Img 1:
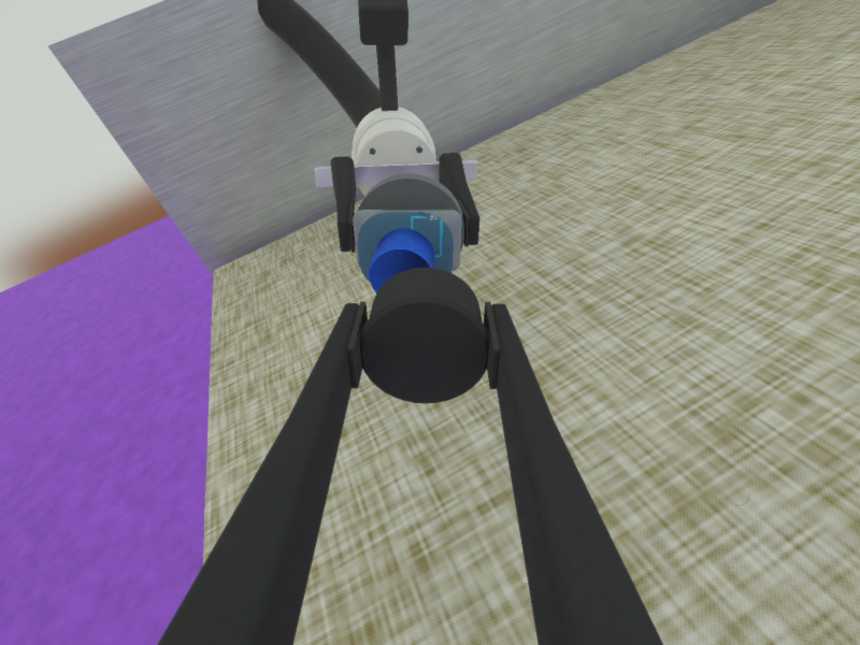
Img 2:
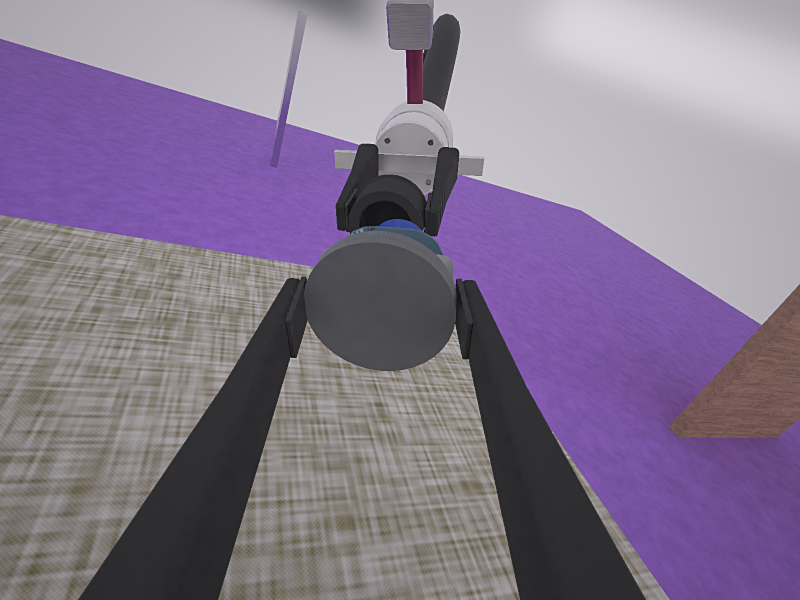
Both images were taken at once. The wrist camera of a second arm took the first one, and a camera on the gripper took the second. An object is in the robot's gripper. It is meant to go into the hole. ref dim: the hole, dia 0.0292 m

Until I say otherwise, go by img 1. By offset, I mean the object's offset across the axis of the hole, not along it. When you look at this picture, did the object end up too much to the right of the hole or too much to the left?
left
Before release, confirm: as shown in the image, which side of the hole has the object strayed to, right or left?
Left
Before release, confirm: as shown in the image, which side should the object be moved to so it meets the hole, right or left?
Right
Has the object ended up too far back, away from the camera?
No
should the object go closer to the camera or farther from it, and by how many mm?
farther from the camera, 1.5 mm
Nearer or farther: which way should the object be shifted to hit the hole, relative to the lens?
Farther
